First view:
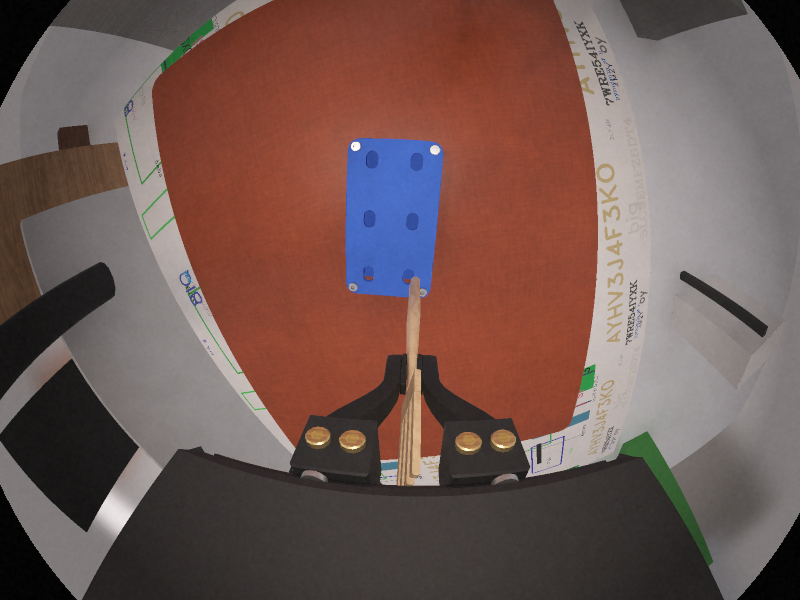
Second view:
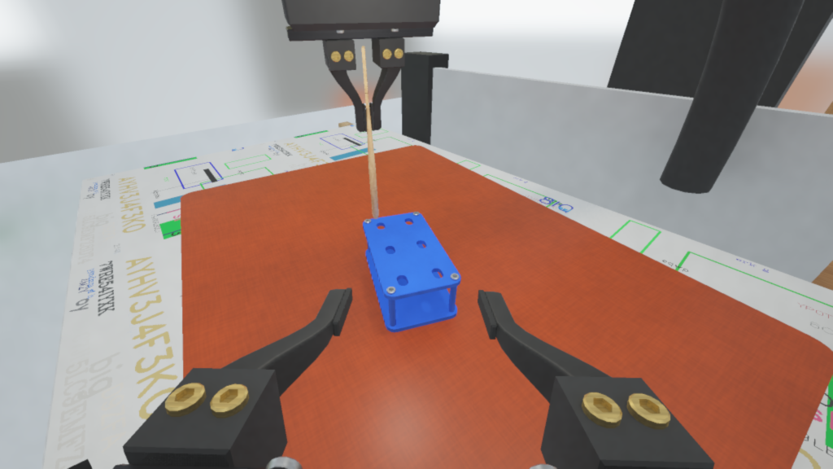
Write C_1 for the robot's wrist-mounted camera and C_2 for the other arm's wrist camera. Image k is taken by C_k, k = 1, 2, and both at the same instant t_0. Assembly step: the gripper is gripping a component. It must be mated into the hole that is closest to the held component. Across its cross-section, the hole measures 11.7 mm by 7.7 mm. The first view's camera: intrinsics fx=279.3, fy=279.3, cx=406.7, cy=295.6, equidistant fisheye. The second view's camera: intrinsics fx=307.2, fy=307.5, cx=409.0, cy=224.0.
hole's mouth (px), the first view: (408, 277)
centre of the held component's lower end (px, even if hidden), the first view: (414, 281)
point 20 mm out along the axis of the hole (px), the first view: (407, 288)
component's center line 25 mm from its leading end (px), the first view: (414, 297)
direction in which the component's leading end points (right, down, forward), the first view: [0.04, -0.42, 0.90]
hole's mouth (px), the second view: (380, 225)
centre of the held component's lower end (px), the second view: (375, 217)
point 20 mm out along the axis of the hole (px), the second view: (379, 207)
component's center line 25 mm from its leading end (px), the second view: (374, 193)
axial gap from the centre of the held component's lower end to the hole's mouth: 11 mm
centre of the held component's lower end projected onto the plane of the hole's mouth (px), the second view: (376, 227)
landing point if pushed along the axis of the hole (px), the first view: (414, 274)
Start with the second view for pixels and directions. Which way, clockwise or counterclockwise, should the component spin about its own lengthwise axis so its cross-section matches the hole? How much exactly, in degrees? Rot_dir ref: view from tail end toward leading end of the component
counterclockwise, 10°
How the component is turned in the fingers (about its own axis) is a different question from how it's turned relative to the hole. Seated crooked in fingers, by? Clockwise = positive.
+13°
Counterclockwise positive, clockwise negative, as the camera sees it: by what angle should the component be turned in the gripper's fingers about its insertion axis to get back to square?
13°
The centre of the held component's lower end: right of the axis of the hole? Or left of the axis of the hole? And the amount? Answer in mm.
left, 4 mm
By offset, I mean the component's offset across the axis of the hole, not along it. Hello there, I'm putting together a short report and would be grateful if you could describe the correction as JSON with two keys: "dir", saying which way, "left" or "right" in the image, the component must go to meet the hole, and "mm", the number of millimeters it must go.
{"dir": "right", "mm": 4}
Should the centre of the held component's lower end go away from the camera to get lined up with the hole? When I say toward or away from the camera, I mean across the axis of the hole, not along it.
yes
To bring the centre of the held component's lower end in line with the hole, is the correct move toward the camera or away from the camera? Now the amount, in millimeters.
away, 3 mm
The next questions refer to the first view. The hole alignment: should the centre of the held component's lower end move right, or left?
left
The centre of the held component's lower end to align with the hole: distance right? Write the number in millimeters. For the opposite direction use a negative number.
-4
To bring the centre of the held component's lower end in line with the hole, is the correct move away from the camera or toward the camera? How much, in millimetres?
away, 2 mm
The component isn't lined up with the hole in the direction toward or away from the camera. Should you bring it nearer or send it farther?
Farther
